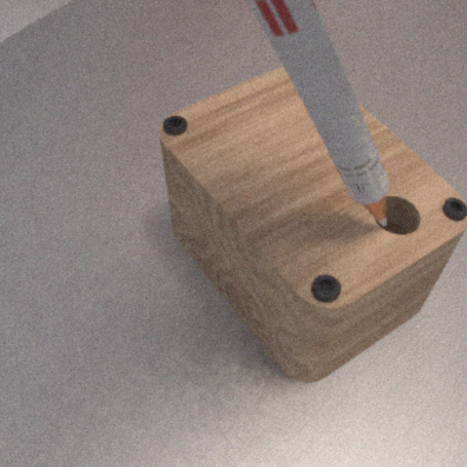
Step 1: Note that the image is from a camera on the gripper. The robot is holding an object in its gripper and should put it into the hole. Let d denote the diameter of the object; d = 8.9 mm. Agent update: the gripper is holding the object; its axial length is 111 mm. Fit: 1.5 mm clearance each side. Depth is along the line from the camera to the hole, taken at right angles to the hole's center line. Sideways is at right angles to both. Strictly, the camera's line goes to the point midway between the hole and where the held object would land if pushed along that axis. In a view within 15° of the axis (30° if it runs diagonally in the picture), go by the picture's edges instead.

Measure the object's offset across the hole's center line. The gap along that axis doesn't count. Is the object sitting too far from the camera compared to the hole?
No
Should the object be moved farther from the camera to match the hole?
Yes
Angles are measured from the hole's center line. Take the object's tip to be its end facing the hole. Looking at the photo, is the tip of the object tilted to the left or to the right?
To the right.
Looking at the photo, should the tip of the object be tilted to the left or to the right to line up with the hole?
To the left.
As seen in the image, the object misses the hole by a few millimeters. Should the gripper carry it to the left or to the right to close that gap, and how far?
To the right, 2.0 mm
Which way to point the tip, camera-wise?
Toward the camera.
